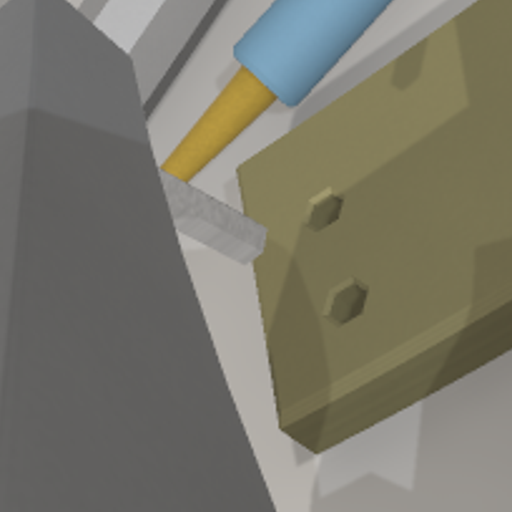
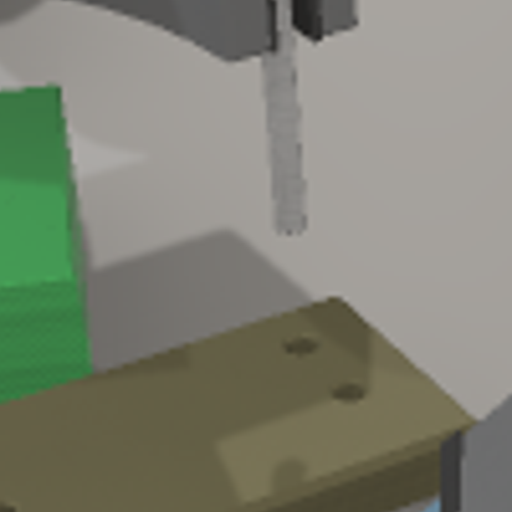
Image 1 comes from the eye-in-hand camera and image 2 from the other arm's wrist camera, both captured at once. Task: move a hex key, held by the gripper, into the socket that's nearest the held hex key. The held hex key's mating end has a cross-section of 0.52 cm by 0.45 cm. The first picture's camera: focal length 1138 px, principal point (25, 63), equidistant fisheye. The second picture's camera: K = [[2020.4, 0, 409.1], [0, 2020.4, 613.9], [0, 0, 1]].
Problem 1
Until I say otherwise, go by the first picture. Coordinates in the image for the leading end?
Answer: (251, 243)
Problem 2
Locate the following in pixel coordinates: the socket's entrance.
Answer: (345, 301)
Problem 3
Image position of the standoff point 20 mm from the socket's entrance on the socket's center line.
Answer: (244, 215)
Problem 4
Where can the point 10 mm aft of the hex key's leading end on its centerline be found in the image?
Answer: (188, 210)
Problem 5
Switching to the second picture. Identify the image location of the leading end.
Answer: (291, 229)
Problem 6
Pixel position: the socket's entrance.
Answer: (302, 343)
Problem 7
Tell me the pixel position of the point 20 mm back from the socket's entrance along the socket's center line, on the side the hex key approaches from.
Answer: (291, 226)
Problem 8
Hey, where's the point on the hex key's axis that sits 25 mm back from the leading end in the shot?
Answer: (278, 59)
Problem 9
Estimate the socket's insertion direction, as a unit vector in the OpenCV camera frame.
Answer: [0.04, 0.78, 0.63]
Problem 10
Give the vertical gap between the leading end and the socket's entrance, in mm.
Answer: 18.1 mm
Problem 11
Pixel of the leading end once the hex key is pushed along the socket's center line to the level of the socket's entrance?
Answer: (300, 335)
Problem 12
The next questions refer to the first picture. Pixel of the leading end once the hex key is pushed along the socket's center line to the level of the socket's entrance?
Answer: (342, 319)
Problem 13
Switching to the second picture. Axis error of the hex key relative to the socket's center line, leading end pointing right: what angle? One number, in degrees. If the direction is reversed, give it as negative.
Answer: -1
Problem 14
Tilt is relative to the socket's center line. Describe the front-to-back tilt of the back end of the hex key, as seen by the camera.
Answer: Leaning away from the camera
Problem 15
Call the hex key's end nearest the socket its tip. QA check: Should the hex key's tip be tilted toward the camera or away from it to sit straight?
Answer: The tip should be tilted 10° away from the camera.
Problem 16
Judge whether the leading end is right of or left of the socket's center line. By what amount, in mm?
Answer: Left, 0.1 mm
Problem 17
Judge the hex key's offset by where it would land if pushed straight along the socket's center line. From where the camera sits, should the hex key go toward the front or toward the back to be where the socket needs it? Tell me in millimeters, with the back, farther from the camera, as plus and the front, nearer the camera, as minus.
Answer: -2.4 mm
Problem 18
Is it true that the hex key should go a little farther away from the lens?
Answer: No
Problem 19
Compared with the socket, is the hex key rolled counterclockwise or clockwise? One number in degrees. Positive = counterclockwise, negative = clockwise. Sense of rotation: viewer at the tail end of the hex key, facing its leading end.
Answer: 2
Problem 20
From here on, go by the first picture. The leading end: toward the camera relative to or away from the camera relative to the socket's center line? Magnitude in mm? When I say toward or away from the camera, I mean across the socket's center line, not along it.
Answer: Toward, 1.6 mm
